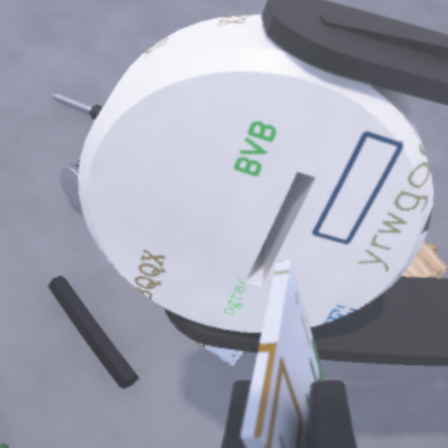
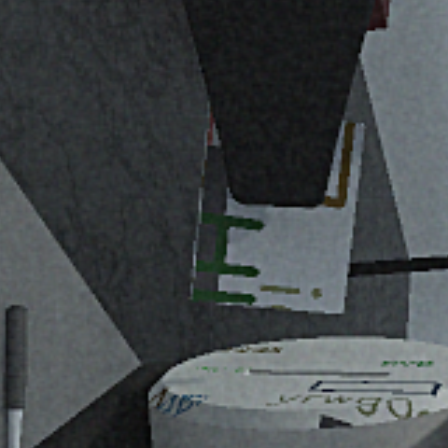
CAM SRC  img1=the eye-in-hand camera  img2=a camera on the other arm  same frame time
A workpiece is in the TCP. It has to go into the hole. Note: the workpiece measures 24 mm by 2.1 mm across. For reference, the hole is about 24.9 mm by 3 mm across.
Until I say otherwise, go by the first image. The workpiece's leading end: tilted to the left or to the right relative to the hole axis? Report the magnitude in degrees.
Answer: 4.3° right
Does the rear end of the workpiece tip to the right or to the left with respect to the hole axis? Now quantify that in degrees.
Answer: 4.3° left
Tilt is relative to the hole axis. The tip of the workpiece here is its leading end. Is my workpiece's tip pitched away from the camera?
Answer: Yes.
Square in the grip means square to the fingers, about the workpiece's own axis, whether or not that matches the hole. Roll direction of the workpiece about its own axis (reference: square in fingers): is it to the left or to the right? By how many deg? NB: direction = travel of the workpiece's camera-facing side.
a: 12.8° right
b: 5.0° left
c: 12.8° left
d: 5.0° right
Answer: c
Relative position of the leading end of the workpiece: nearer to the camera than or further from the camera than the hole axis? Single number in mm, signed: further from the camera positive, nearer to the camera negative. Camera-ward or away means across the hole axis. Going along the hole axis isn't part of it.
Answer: +7.3
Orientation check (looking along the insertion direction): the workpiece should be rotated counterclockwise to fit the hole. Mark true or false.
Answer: False
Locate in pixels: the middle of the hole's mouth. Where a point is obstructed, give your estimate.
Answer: (278, 233)
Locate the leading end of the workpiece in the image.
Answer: (301, 323)
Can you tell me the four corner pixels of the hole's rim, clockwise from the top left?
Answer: (297, 171), (315, 177), (261, 286), (245, 281)
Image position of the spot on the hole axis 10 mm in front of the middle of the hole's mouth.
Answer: (275, 277)
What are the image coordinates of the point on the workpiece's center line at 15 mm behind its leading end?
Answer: (293, 394)
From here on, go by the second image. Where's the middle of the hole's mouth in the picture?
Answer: (317, 373)
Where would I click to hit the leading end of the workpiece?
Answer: (269, 307)
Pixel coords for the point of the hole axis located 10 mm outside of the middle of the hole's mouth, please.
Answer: (315, 316)
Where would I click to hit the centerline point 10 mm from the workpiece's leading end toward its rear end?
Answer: (276, 246)
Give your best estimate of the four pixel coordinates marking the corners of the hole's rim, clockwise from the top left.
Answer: (243, 373), (249, 369), (391, 372), (387, 376)
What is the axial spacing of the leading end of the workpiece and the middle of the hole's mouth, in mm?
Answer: 12.5
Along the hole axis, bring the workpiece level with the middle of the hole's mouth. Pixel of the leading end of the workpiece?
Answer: (273, 381)
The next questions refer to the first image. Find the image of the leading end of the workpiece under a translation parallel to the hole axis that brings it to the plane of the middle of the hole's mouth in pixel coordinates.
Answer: (301, 267)
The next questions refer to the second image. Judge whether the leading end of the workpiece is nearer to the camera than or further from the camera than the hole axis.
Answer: nearer
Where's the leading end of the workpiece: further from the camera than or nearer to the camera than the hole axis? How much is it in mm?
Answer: 4.1 mm nearer
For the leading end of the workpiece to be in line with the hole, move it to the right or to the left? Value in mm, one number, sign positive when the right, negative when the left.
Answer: +7.2
